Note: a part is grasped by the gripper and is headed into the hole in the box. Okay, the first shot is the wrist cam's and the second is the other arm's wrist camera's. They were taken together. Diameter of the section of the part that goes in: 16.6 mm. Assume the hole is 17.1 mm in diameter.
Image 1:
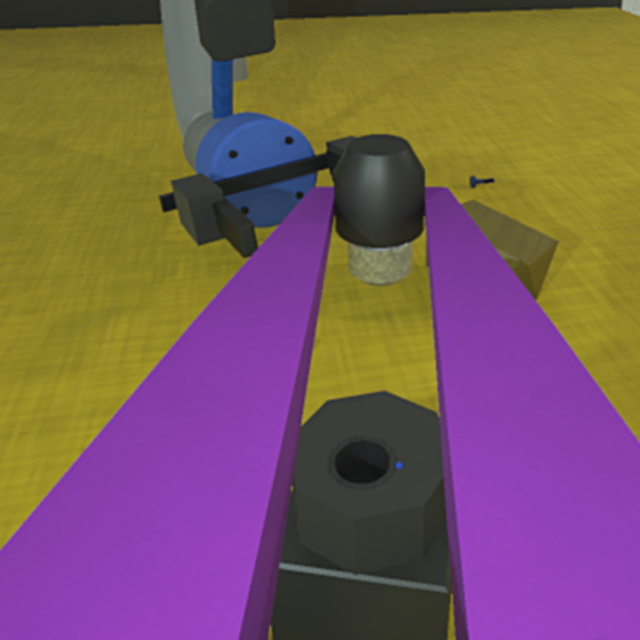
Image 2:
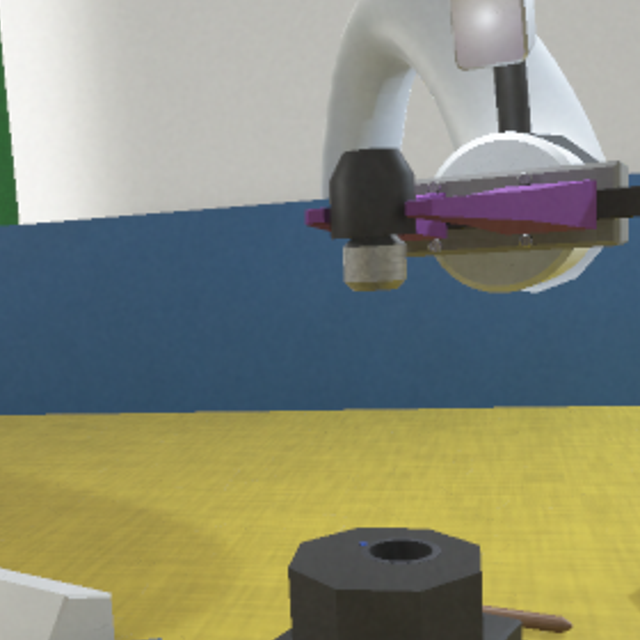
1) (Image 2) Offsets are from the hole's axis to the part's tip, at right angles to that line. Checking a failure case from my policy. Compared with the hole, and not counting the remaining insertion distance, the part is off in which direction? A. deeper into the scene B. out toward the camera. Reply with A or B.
A

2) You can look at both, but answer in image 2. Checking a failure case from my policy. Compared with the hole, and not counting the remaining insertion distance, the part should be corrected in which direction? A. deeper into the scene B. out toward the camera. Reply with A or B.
B

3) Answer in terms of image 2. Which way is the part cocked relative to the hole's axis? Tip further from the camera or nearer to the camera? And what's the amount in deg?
0 deg
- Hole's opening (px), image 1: [362, 461]
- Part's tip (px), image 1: [380, 274]
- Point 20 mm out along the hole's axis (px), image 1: [361, 410]
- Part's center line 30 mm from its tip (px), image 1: [379, 167]
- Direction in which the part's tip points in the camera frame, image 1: [0.00, 0.92, 0.39]
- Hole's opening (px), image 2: [400, 550]
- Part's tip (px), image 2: [375, 289]
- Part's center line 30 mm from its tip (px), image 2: [371, 174]
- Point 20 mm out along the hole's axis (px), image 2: [397, 478]
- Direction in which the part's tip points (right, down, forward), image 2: [0.06, 0.99, 0.16]
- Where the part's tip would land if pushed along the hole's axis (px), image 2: [386, 541]
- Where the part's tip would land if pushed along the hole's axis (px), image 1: [381, 476]

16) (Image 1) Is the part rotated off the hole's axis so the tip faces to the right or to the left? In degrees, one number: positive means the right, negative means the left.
0

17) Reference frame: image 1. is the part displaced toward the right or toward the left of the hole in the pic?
toward the right
